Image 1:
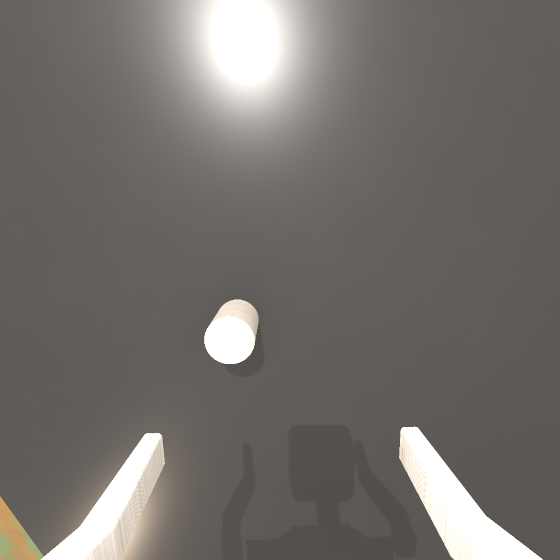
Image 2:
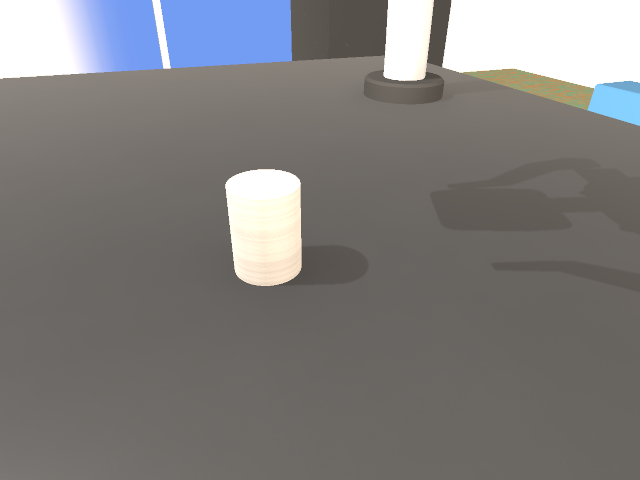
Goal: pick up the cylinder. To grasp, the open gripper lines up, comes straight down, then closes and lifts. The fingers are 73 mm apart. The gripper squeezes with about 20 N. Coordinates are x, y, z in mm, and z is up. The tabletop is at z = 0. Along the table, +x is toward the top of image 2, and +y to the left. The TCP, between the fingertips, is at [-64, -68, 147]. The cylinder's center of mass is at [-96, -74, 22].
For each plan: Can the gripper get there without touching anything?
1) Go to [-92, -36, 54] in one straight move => Yes
